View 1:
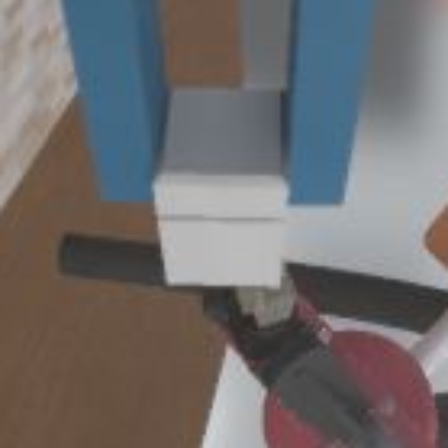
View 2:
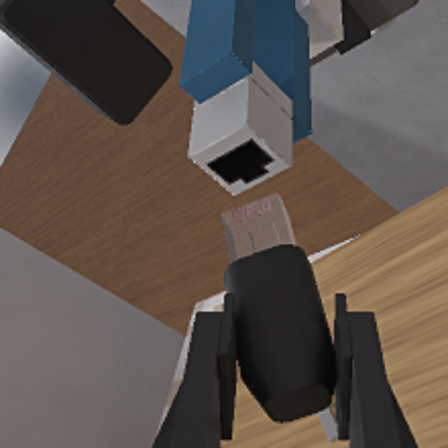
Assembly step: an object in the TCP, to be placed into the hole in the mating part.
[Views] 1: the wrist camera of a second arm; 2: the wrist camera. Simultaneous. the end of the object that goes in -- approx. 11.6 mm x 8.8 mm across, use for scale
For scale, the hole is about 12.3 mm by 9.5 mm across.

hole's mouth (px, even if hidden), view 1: (225, 238)
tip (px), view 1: (271, 272)
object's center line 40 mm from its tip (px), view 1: (256, 332)
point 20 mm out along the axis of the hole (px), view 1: (227, 304)
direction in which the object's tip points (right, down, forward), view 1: [0.04, -0.52, -0.86]
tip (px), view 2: (254, 213)
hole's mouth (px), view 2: (240, 162)
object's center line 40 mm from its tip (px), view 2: (295, 391)
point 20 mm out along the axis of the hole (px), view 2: (236, 229)
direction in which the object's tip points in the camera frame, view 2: [-0.19, -0.66, 0.72]
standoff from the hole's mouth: 27.0 mm
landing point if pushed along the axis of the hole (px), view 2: (258, 119)
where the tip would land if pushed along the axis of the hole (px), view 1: (277, 181)
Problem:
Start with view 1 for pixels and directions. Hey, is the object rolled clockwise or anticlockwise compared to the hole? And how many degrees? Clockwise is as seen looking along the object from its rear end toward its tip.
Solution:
clockwise, 20°
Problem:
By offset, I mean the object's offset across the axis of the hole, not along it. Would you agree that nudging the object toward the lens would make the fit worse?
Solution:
No
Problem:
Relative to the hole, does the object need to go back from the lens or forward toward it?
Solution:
Forward toward the lens, 11.5 mm.
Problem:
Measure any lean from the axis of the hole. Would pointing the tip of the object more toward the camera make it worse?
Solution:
Yes
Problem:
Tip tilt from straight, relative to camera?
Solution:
11° toward the camera.
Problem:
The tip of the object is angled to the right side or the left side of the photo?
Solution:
It is angled to the right side.
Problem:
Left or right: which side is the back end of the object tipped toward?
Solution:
Left
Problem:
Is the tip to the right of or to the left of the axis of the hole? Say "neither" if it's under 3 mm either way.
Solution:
right
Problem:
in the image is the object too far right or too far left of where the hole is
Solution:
too far right
